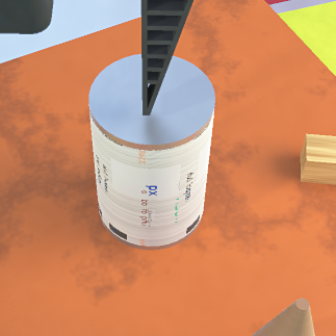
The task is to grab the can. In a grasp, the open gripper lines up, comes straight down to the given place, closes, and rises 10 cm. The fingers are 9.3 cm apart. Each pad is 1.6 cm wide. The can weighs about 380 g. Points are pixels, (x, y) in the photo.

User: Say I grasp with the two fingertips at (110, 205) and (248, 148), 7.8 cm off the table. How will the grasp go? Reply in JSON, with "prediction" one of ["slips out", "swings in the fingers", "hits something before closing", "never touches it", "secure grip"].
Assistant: {"prediction": "slips out"}
